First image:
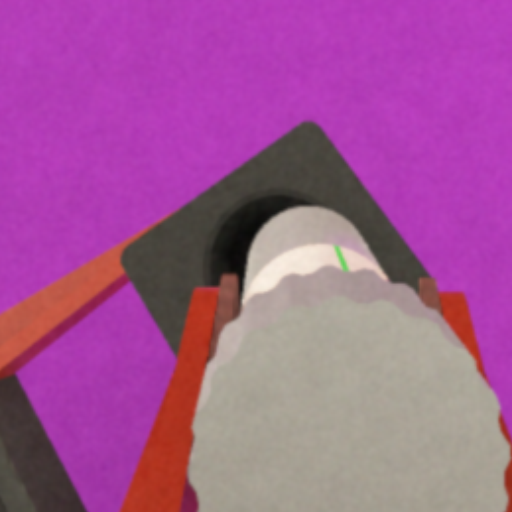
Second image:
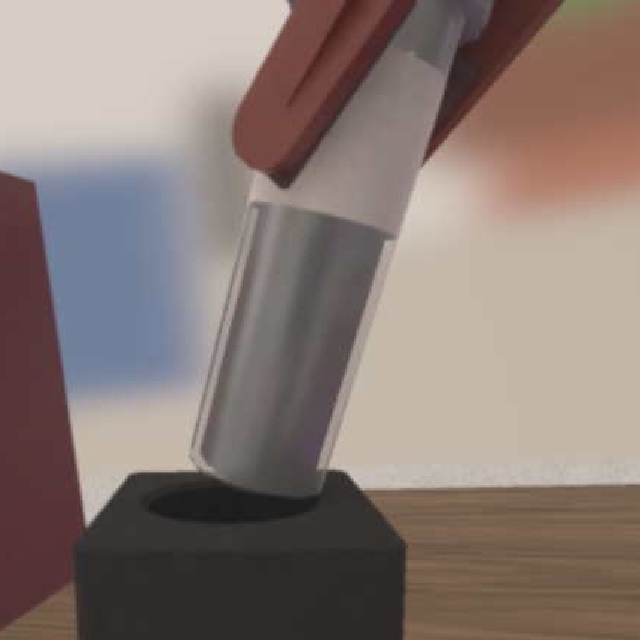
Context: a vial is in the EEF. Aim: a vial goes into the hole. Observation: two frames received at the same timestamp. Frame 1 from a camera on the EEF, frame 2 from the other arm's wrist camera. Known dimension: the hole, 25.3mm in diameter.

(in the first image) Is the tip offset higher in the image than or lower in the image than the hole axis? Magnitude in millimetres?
lower, 1 mm

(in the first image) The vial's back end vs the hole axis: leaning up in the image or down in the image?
down

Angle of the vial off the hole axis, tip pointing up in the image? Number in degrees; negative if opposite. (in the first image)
16

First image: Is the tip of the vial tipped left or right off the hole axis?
left

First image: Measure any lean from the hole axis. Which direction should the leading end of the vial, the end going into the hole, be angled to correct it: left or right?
right

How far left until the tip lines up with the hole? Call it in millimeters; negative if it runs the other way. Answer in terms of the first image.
6

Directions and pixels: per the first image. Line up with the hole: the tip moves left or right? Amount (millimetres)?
left, 6 mm

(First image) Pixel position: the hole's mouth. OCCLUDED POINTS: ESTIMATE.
(277, 264)

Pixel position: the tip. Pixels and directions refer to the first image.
(308, 267)

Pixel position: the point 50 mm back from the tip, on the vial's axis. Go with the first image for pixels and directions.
(327, 356)

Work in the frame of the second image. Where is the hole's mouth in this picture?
(229, 498)

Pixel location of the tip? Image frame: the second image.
(253, 474)

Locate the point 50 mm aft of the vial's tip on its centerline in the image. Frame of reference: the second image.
(345, 137)

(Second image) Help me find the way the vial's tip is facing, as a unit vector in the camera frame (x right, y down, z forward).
[-0.23, 0.93, 0.27]

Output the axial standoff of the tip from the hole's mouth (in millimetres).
3 mm

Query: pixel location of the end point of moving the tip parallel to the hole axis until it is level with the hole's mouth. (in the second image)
(253, 491)

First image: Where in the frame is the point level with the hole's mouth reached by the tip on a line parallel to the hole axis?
(309, 269)

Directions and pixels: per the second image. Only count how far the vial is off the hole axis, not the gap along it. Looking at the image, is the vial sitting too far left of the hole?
No

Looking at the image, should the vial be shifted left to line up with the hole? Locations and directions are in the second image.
Yes
